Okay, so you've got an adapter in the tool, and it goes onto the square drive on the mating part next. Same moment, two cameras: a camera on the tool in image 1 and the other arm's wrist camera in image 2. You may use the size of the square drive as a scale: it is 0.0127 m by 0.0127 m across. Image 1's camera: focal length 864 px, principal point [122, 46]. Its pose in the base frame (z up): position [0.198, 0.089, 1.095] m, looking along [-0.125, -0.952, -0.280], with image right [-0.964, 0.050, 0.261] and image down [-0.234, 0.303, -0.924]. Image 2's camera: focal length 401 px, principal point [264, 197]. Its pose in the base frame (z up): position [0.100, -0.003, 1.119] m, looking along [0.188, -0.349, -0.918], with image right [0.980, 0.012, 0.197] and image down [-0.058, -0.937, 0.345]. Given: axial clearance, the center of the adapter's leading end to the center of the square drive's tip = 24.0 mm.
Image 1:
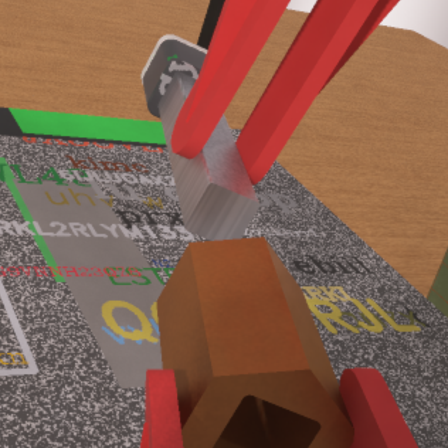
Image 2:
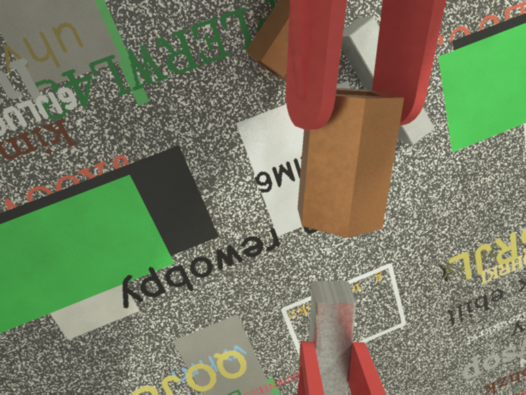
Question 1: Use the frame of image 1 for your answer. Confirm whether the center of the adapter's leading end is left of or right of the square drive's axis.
left
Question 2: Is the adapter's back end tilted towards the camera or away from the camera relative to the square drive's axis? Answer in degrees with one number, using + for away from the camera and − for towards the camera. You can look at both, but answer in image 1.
-2
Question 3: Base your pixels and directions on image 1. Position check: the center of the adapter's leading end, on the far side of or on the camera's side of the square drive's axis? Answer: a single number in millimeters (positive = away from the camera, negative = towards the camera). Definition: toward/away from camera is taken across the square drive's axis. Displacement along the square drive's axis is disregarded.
2.6
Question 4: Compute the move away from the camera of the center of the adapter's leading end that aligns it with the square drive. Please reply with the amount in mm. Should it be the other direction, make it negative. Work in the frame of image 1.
-2.6
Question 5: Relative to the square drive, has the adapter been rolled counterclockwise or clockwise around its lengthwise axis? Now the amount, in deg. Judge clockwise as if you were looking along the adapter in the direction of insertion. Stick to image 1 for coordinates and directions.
counterclockwise, 1°
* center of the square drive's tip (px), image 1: [222, 216]
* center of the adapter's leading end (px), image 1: [229, 295]
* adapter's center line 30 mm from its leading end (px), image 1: [254, 401]
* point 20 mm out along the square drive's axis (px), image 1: [237, 268]
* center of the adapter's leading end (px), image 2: [337, 218]
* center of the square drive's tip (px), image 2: [333, 291]
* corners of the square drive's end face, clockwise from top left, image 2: [311, 281], [348, 281], [356, 302], [316, 302]
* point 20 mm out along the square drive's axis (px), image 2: [337, 235]
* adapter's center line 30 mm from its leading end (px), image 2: [349, 123]
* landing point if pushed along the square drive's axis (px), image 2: [332, 284]
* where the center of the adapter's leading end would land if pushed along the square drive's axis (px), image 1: [211, 230]
